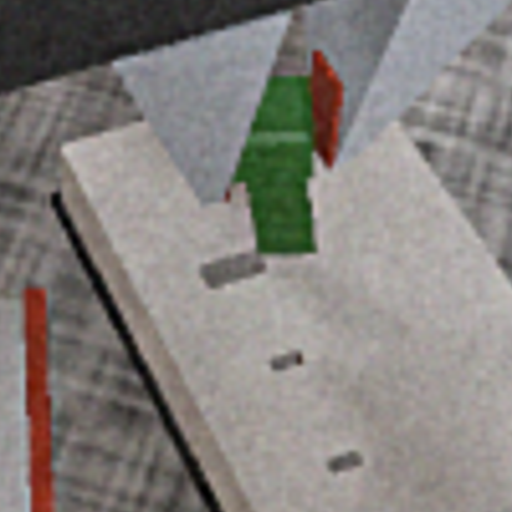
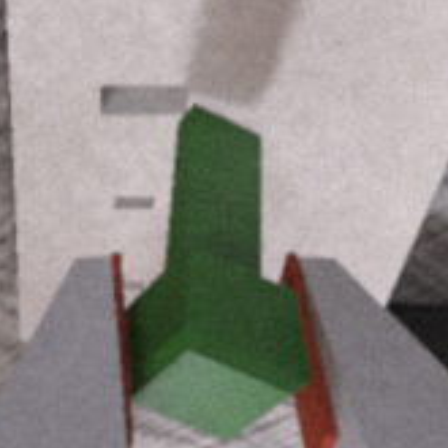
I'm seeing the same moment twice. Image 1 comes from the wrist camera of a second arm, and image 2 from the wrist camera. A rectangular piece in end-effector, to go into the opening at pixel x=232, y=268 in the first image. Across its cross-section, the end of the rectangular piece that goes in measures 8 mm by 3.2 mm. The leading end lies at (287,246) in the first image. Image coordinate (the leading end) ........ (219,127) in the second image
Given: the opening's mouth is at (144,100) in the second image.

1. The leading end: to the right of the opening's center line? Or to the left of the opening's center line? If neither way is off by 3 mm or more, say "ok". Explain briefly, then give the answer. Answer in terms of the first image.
Leading end at (287,246), opening at (232,268)
Gap along the axis ≈ 2.8 mm
Pushed straight in, it lands at (285,259)
Its miss has a component of 51.7 px right
Scale that way ≈ 7.28 px/mm
Offset = 51.7 / 7.28 = 7.1 mm
Answer: right
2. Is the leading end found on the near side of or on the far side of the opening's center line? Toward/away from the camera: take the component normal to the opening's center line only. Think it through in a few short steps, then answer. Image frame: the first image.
The first image: leading end at (287,246), opening at (232,268)
The second image: leading end at (219,127), opening at (144,100)
Let g be the gap along the axis, d the offset away from the first image's camera, and s the offset to the right in the first image
s ≈ 7.1 mm
In the first image it looks 3.8 mm out along the axis: 0.61 g + 0.79 d - 0.02 s = 3.8
In the second image it looks 3.5 mm out along the axis: 0.7 g - 0.56 d + 0.44 s = 3.5
Solving: g = 2.8 mm, d = 2.8 mm
Answer: far side
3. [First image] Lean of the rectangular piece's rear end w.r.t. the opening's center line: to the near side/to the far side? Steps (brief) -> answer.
Leading end at (287,246)
30 mm back along its center line: (265,109)
If it were straight, that would be at (304,103)
The difference has a component of 8.4 px to the near side
At about 5.75 px/mm, that's 8.4 / 5.75 = 1.5 mm
Its rear end leans asin(1.5 / 30) = 3° that way, so its leading end points to the far side
Answer: near side
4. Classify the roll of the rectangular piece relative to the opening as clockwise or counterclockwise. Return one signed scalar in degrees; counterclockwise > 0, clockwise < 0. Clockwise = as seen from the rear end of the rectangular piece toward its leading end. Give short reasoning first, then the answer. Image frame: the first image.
Across its leading end, its midline runs from (258,248) to (316,245)
Matched to the opening, that would run from (261,258) to (313,235)
So it's rolled about 26° clockwise
Answer: -26
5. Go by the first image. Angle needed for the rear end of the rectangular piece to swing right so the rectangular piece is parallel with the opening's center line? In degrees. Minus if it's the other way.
9
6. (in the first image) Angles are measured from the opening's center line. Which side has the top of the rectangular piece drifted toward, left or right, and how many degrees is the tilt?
Left, 9°
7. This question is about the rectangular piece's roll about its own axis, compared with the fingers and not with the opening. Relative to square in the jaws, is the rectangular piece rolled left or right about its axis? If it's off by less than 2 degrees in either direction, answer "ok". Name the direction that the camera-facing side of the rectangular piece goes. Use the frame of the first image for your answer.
left
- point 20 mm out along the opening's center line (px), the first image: (240,177)
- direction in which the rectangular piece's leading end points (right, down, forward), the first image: [0.20, 0.69, 0.69]
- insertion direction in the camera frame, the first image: [0.04, 0.72, 0.69]
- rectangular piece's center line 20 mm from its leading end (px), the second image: (212,285)
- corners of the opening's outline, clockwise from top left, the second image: (101,84), (190,84), (186,115), (99,115)
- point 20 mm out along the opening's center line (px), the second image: (160,258)
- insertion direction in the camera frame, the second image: [0.00, -0.70, 0.72]
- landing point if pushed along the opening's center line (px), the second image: (216,108)
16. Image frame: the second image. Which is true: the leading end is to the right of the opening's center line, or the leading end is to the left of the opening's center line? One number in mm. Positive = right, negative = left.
7.2
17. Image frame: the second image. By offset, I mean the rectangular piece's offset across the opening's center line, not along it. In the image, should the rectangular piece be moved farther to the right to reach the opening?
No
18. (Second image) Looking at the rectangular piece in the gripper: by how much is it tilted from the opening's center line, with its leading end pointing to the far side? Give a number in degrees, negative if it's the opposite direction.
4
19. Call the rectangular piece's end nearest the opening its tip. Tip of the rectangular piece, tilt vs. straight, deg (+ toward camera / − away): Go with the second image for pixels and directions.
-4°
